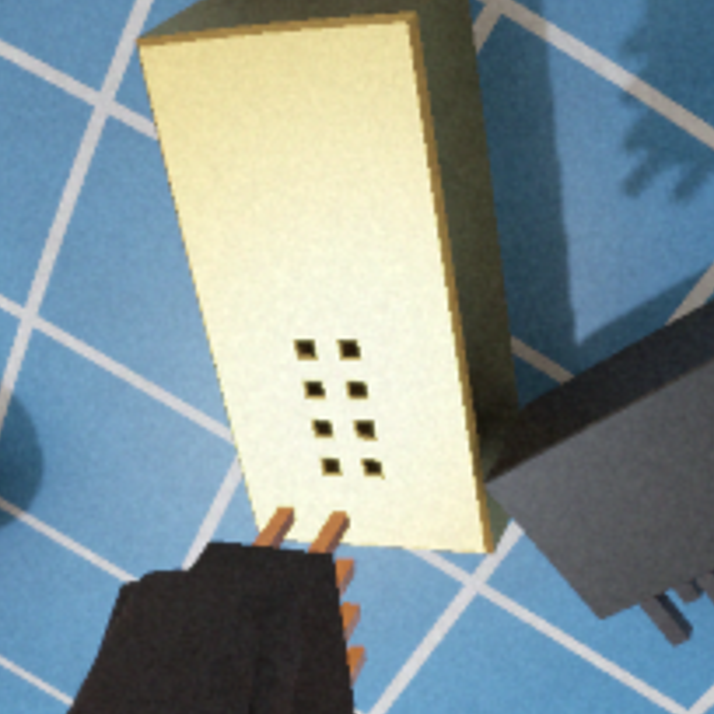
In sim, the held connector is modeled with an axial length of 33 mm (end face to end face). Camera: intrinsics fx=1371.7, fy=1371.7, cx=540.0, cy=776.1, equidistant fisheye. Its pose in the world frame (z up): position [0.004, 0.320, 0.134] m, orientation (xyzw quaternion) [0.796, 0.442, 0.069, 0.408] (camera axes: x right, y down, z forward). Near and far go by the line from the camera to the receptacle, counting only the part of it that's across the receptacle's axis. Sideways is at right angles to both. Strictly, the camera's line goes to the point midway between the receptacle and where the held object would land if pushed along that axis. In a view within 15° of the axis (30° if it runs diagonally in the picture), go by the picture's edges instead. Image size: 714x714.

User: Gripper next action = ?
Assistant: Swing the held connector's rear end 2.4° further from the camera, pivoting on its leading end. Turn it 4.2° anticlockwise, as seen from its rear end. Shift the held connector 8 mm to the left and 6 mm further from the camera. Then guide it straight in.
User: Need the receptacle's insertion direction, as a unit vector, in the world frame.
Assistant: [0.00, 0.00, -1.00]
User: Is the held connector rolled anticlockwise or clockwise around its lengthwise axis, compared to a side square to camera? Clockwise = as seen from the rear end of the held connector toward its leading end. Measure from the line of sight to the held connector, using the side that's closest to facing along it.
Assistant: Anticlockwise
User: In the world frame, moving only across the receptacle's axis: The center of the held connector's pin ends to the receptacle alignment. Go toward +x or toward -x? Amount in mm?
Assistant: -x, 6 mm
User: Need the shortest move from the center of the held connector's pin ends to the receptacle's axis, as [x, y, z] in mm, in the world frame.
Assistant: [-5.7, -8.0, 0.0]
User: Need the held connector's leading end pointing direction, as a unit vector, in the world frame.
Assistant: [0.02, -0.04, -1.00]
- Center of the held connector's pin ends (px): [324, 584]
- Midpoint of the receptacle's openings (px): [339, 410]
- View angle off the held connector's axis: 43.0°
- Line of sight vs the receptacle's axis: 38.9°
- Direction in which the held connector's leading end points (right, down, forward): [0.23, -0.69, 0.69]
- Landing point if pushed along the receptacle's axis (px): [424, 416]
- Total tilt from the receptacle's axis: 2.4°
